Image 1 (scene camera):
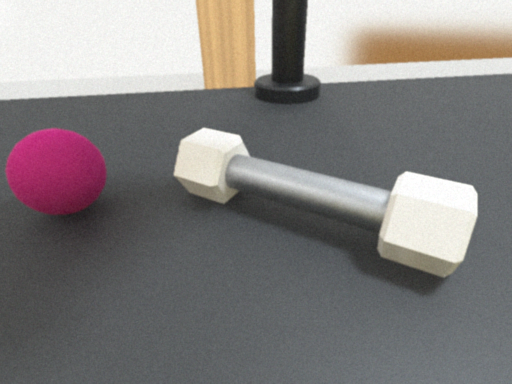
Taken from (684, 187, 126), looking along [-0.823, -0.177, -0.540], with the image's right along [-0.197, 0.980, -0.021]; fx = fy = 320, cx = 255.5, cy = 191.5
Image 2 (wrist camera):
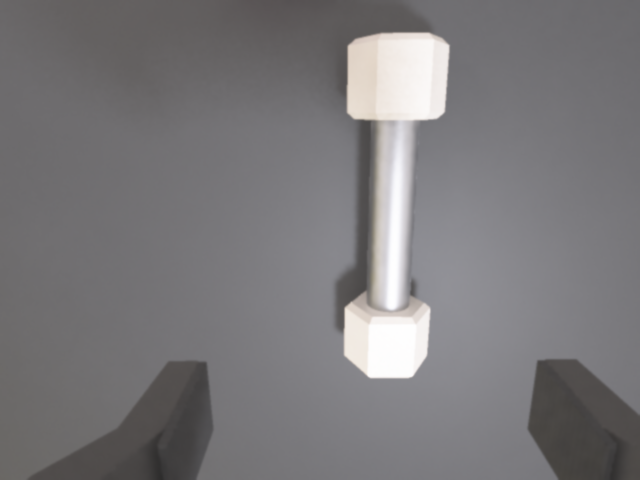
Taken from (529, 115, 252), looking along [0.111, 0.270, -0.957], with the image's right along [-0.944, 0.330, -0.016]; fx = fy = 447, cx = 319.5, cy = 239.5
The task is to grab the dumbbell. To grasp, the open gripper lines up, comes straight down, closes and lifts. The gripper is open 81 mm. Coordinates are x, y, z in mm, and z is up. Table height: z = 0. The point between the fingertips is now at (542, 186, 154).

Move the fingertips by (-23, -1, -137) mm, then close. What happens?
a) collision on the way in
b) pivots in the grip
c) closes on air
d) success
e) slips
d
